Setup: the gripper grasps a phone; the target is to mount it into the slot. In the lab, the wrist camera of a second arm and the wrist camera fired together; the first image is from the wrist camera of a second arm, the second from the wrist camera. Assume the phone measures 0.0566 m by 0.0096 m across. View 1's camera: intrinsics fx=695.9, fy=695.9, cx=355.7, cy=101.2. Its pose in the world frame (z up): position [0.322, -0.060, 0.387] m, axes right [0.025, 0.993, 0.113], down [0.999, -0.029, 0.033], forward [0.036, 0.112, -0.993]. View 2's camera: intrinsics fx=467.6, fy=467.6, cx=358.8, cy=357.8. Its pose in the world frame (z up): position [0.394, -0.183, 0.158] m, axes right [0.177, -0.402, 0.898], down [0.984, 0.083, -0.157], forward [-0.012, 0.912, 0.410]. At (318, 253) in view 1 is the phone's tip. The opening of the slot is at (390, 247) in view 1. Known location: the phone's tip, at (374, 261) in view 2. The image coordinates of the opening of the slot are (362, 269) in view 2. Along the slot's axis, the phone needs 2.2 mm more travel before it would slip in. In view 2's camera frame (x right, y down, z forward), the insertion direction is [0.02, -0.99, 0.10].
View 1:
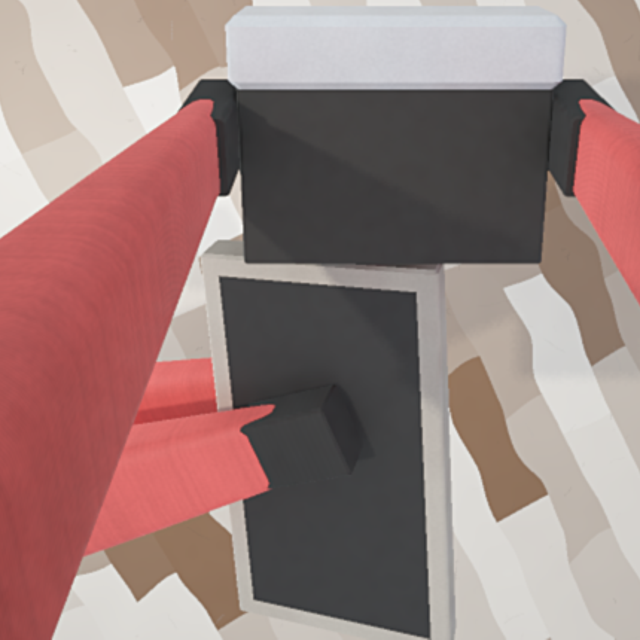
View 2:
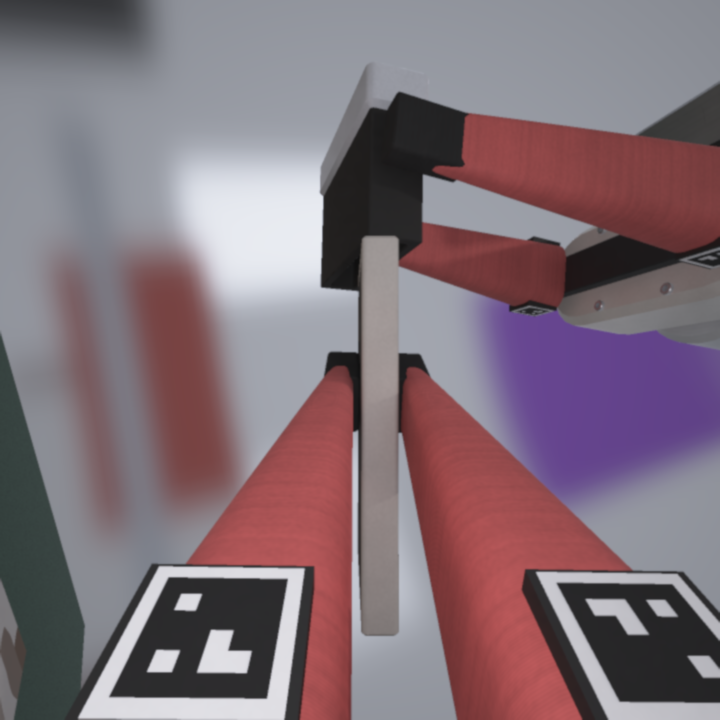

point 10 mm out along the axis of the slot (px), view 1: (390, 286)
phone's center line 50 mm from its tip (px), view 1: (332, 443)
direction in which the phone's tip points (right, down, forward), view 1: [-0.06, -0.98, -0.21]
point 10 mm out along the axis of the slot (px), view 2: (362, 296)
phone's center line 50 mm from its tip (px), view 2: (374, 418)
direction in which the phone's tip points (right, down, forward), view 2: [0.00, -1.00, 0.03]
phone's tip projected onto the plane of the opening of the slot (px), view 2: (374, 254)
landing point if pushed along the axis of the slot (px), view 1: (318, 244)
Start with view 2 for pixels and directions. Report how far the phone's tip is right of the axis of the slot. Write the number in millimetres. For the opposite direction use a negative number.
3.9
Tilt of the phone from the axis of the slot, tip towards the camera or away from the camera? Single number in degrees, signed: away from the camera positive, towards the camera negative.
-4
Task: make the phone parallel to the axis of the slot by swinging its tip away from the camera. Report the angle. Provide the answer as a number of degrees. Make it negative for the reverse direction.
4
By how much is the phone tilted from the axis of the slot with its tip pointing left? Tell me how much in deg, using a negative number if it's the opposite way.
1
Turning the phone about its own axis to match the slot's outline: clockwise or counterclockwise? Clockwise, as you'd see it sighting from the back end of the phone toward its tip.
clockwise
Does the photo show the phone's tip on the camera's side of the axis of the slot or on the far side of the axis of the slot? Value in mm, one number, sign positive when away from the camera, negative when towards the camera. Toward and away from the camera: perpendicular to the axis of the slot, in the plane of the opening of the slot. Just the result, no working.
-16.0
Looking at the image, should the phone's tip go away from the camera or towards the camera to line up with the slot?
away
